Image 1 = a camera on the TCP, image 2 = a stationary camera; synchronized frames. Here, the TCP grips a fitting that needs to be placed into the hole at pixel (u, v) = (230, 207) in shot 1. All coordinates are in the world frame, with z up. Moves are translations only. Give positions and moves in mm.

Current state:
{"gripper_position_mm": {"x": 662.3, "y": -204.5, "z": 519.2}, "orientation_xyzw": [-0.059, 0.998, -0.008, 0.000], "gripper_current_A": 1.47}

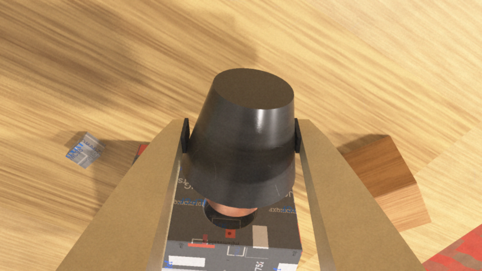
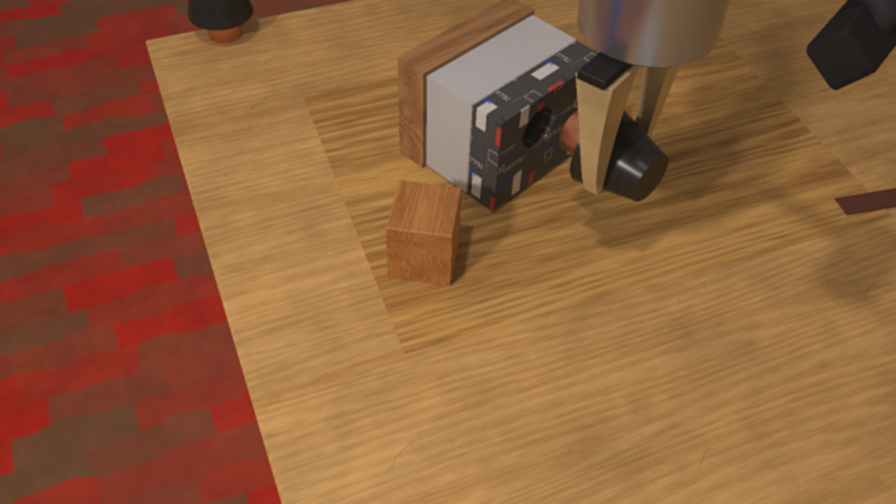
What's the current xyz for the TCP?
{"x": 662.3, "y": -204.5, "z": 519.2}
